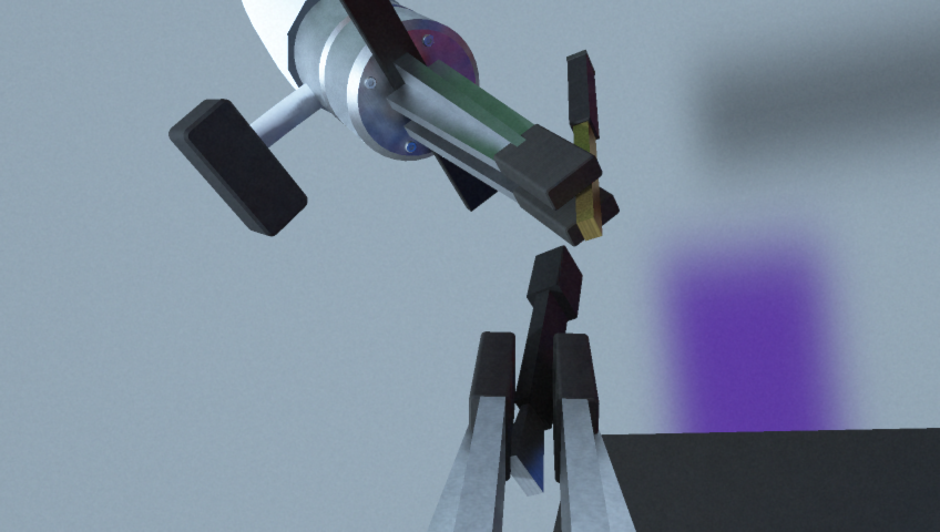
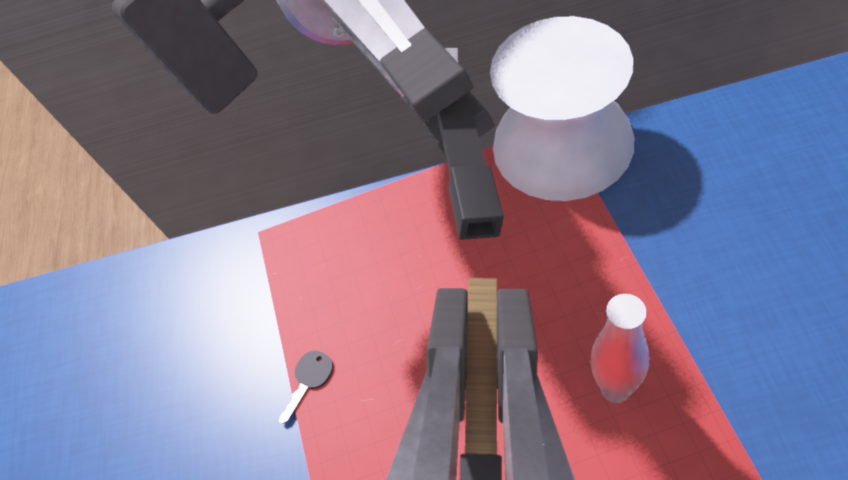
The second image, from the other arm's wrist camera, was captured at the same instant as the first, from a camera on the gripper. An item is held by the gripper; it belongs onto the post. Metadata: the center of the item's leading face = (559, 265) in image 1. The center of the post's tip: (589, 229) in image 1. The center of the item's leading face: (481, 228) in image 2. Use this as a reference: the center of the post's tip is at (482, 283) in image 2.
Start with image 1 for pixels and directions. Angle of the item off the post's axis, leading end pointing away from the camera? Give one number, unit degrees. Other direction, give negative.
10
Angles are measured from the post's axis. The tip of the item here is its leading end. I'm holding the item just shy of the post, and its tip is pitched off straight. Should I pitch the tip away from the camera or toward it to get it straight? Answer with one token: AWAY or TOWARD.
TOWARD
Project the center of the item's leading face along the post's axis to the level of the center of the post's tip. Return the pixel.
(558, 237)
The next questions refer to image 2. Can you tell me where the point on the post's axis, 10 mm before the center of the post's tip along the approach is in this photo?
(482, 254)
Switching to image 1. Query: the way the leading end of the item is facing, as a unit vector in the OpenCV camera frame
[0.19, -0.56, 0.81]
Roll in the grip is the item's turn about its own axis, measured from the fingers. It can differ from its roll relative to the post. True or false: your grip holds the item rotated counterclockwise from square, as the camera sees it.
True
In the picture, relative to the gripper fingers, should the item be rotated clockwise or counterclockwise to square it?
It should be rotated clockwise.
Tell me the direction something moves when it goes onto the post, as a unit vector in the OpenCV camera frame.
[0.08, -0.69, 0.72]
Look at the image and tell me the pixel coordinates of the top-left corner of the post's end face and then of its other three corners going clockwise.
(576, 222), (593, 217), (602, 235), (585, 241)
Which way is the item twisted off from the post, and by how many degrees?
Counterclockwise, 6°
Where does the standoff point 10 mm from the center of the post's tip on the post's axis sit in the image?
(590, 253)
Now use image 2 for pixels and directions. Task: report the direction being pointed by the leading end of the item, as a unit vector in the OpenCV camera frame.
[0.14, 0.79, -0.59]
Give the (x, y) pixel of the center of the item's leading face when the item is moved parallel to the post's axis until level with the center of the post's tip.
(481, 263)
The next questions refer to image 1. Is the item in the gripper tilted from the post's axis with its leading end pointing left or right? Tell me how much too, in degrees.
Right, 6 degrees
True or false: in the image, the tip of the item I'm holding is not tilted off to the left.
True
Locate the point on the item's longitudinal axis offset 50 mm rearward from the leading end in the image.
(536, 391)
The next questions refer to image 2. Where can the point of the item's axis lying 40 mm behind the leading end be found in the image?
(457, 125)
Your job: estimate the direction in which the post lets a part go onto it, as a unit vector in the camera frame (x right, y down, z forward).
[-0.06, 0.78, -0.62]
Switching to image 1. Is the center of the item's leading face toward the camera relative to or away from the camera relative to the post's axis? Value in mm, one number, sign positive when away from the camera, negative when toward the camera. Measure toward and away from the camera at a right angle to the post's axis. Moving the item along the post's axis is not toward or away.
2.6
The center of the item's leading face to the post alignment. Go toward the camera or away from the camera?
Toward
